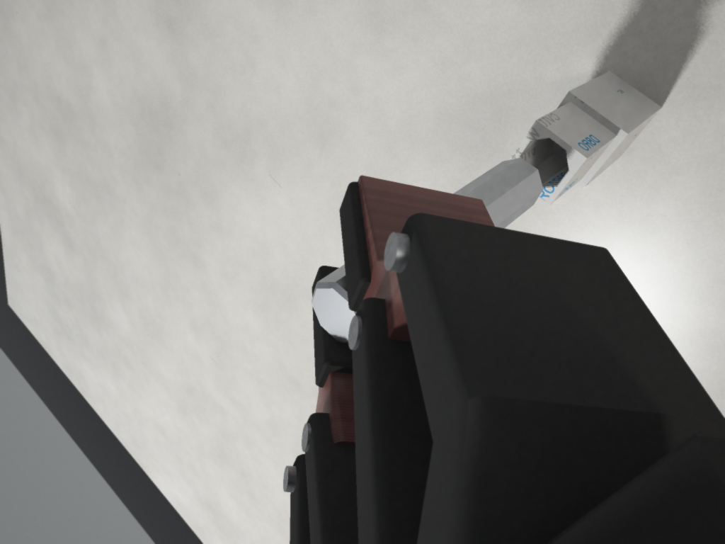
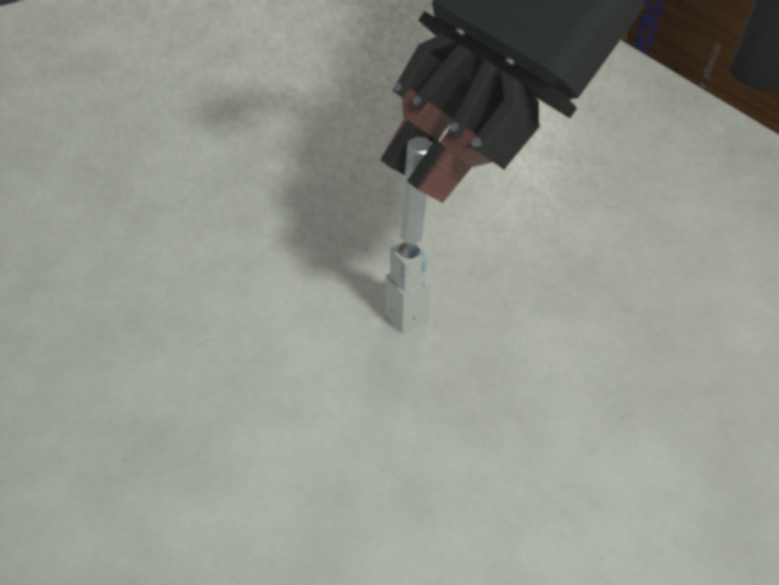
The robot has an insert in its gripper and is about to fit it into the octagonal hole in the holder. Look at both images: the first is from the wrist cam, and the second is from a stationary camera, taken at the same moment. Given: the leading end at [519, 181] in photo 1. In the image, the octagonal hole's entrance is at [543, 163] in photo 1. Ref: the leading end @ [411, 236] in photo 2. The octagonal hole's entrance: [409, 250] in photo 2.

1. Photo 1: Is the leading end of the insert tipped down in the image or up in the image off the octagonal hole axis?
Up
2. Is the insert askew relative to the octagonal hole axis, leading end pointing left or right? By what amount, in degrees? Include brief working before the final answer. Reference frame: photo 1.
Leading end at [519, 181]
50 mm back along its center line: [393, 273]
If it were straight, that would be at [402, 261]
The difference has a component of 10.2 px left
At about 4.77 px/mm, that's 10.2 / 4.77 = 2.1 mm
Its rear end leans asin(2.1 / 50) = 2° that way, so its leading end points right
Final answer: Right, 2°
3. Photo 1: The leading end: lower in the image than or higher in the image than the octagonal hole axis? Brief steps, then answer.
Leading end at [519, 181], octagonal hole at [543, 163]
Gap along the axis ≈ 12.0 mm
Pushed straight in, it lands at [539, 168]
Its miss has a component of 5.4 px down in the image
Scale that way ≈ 3.82 px/mm
Offset = 5.4 / 3.82 = 1.4 mm
Final answer: Lower
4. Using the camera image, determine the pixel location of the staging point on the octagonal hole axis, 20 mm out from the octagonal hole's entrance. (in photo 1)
[508, 186]
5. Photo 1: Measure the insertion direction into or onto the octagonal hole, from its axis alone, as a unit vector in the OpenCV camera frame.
[0.61, -0.40, 0.68]
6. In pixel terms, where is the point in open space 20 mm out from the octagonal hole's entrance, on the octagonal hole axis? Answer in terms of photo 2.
[410, 224]
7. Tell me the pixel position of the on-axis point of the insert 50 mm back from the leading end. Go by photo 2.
[417, 169]
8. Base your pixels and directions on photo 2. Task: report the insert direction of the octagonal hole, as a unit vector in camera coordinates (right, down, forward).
[-0.01, 0.68, 0.74]
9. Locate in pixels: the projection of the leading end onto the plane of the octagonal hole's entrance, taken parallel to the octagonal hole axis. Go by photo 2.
[410, 252]
